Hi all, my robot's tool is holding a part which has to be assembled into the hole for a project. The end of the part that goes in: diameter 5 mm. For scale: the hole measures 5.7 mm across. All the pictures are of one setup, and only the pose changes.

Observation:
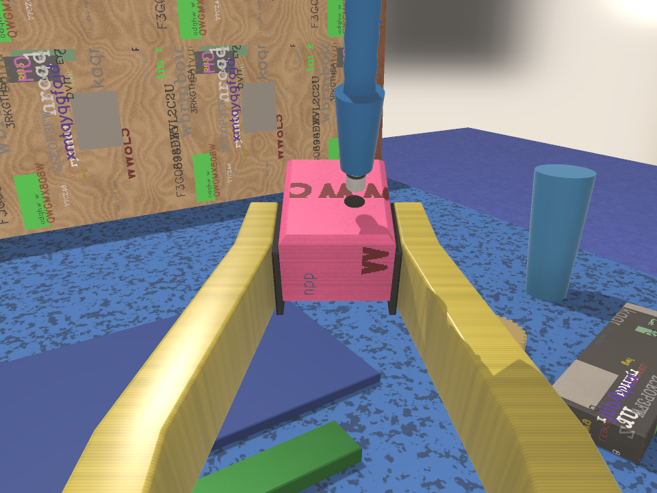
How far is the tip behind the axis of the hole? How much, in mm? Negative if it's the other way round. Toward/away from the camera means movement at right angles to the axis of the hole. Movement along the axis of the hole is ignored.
-2.0
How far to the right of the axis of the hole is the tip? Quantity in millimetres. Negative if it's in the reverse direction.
0.1
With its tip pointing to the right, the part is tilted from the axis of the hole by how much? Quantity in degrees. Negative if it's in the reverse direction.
0
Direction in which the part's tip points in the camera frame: [0.00, 0.74, 0.67]

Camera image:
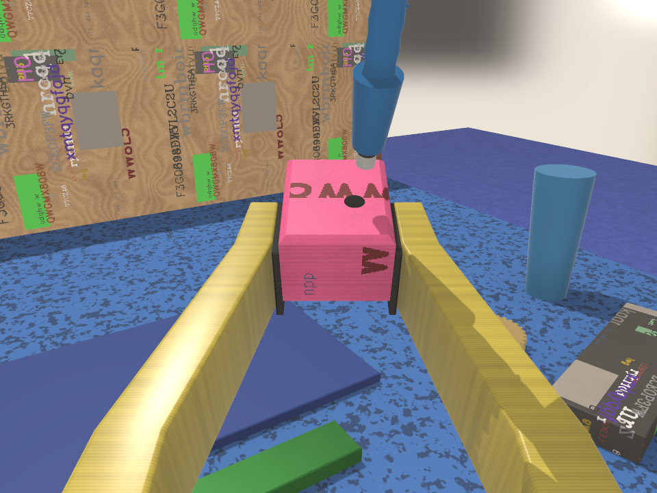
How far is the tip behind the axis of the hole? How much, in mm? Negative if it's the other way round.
2.2
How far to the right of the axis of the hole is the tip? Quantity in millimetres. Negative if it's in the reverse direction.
2.4
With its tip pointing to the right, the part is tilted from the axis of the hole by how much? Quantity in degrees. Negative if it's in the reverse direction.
-4
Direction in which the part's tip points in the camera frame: [-0.06, 0.64, 0.76]

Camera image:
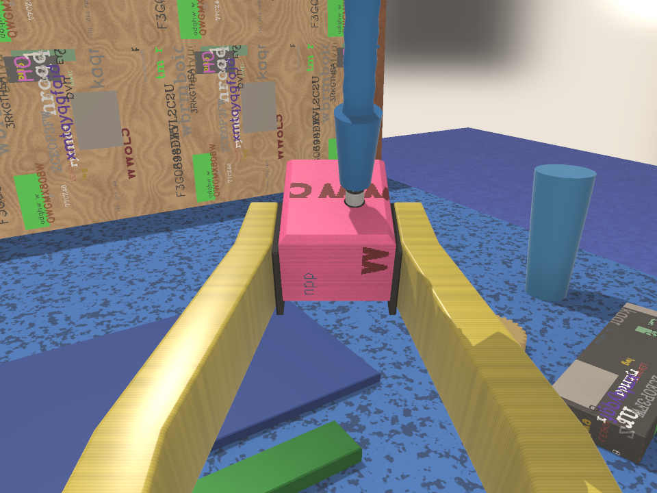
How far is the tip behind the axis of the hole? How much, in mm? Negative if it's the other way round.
0.0
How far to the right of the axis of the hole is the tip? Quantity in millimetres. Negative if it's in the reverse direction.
0.0
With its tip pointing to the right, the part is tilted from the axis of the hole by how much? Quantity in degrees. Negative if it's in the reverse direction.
0
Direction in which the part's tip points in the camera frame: [0.00, 0.74, 0.67]

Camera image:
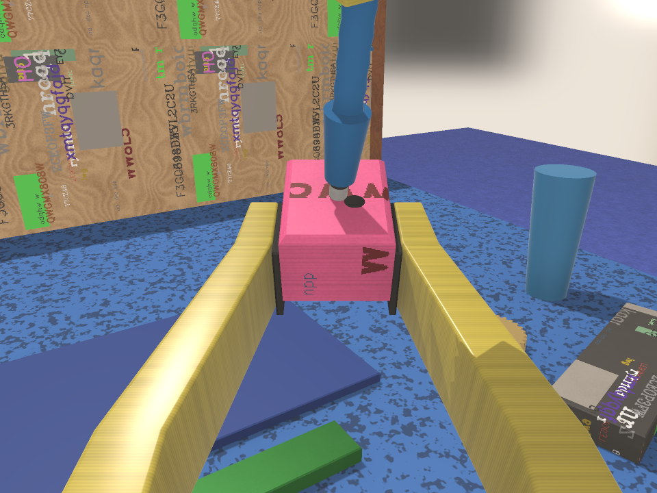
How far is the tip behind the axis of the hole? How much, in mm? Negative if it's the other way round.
2.1
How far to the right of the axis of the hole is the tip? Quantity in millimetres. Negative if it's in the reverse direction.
-4.5
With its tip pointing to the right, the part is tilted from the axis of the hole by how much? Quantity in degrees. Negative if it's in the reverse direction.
-4
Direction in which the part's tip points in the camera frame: [-0.07, 0.69, 0.72]

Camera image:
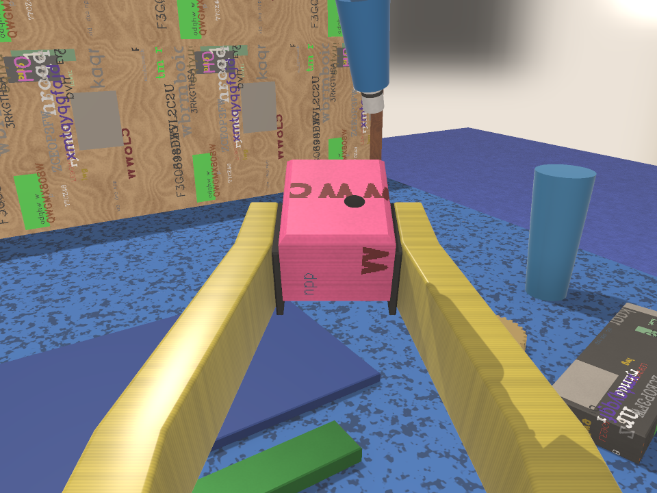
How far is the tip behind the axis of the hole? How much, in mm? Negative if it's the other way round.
0.6
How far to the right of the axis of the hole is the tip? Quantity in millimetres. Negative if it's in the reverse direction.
3.6
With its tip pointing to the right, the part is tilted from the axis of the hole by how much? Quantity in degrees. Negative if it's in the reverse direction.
8
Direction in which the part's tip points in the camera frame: [0.14, 0.74, 0.65]

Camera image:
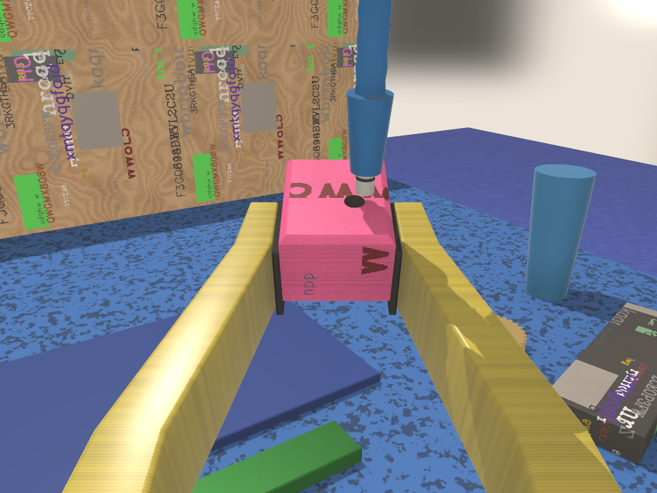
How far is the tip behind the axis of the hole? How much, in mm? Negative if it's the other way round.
0.6
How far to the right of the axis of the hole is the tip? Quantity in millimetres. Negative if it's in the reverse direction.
2.6
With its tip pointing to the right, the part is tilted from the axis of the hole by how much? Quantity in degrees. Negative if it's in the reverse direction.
0
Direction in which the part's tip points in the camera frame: [-0.02, 0.86, 0.52]

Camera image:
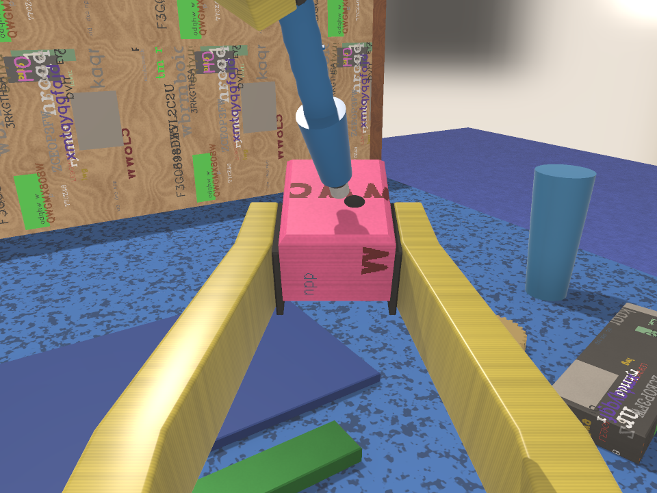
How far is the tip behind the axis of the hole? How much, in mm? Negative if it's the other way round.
-1.7
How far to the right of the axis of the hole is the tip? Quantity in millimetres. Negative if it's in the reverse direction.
-3.8
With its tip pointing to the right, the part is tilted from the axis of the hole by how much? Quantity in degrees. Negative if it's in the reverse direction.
10
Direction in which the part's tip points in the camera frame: [0.19, 0.60, 0.78]
